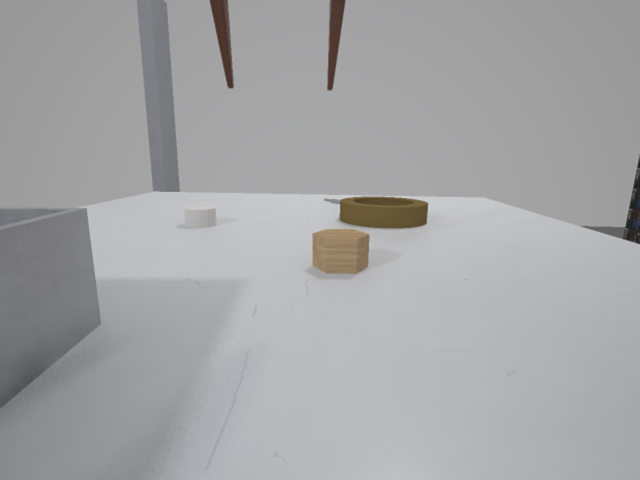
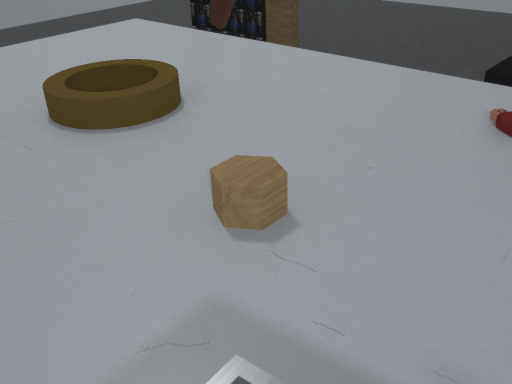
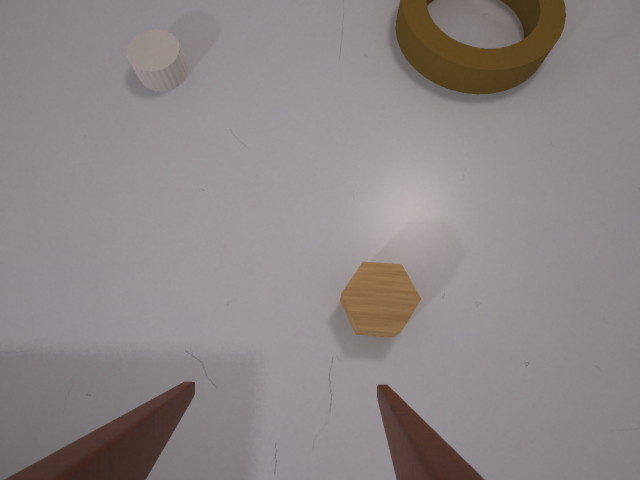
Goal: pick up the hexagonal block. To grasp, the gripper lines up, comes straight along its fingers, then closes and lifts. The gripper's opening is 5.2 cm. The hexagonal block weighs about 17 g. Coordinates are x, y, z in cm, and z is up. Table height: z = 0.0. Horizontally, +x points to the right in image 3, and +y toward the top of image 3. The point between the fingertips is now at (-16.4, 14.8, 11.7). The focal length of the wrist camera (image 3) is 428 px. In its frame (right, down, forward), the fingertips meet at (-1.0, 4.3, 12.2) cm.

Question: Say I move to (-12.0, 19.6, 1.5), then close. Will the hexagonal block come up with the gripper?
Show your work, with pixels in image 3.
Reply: Open fingertips: (336, 292) and (431, 293)
Their height above the table: 1.5 cm
Way in: clear.
The fingers overlap it by 1.1 cm from their tips.
Width at the pads: 4.1 cm
Once gripped, the pads press on it head-on.
Weight: about 17 g
Center of mass: (378, 300)
The pads can hold that.
Answer: Yes.
